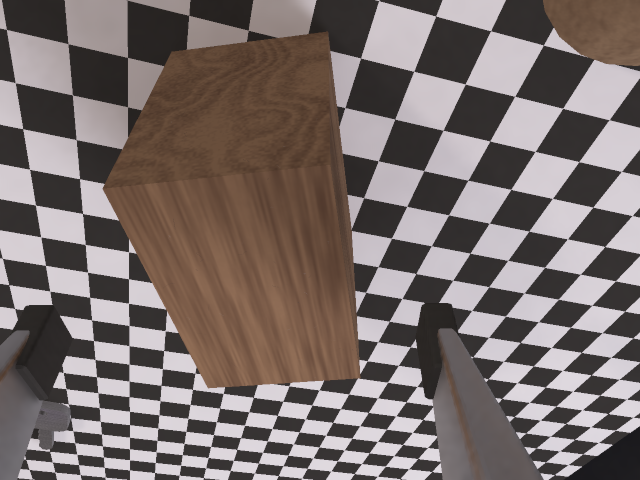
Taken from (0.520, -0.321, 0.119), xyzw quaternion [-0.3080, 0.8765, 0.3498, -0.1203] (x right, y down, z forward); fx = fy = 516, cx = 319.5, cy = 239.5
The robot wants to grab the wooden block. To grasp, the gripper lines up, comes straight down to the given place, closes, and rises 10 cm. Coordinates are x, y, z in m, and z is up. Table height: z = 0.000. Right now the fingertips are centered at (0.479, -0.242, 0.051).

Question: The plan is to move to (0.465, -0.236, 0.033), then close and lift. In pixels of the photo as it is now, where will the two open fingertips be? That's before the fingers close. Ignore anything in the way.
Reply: (137, 294) and (430, 293)

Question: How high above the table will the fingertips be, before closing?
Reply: 0.033 m

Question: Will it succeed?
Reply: Yes.

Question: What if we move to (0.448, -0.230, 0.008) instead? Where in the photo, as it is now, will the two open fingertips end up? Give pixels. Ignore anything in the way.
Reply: (201, 267) and (442, 265)

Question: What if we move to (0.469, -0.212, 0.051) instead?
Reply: (62, 393) and (360, 392)

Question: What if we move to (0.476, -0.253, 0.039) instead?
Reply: (115, 255) and (456, 253)
